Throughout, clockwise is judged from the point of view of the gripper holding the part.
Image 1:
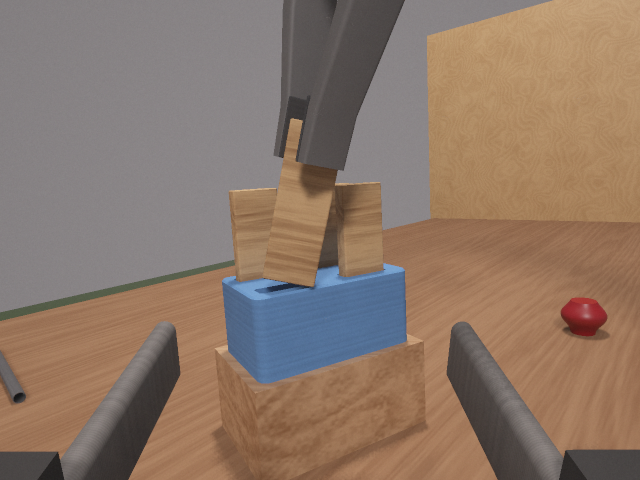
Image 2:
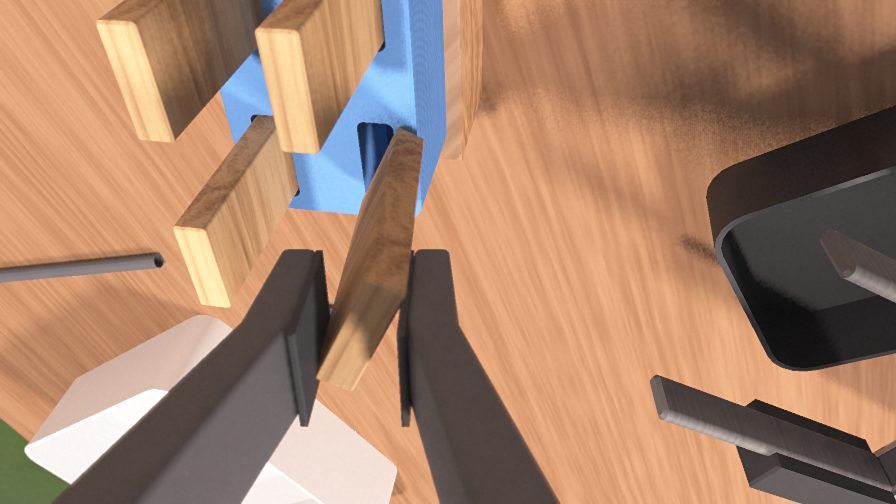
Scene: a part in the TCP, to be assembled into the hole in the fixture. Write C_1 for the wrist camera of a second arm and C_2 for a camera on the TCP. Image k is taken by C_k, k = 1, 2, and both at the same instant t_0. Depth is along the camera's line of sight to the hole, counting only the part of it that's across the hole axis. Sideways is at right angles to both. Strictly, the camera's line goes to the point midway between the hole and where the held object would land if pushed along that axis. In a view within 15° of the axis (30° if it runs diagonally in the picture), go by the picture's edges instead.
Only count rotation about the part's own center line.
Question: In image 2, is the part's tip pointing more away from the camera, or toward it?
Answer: Away
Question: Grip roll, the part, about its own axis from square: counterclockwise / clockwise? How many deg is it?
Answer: Clockwise, 27°
